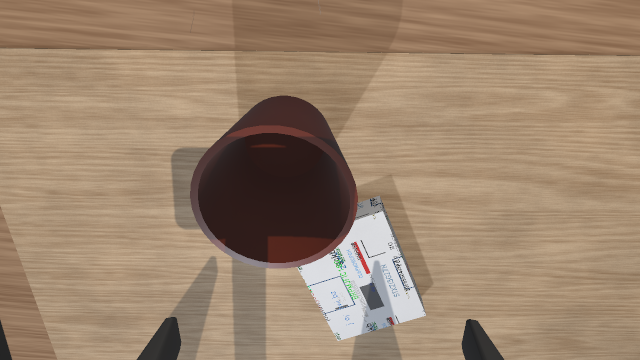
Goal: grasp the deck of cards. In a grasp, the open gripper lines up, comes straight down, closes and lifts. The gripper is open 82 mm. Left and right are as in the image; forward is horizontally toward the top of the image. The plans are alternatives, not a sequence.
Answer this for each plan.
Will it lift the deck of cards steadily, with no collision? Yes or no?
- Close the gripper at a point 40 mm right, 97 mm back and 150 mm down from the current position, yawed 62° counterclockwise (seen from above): No
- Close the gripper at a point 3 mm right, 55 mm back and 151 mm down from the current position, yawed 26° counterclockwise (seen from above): No
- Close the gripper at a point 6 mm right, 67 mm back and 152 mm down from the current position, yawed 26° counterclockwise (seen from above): Yes
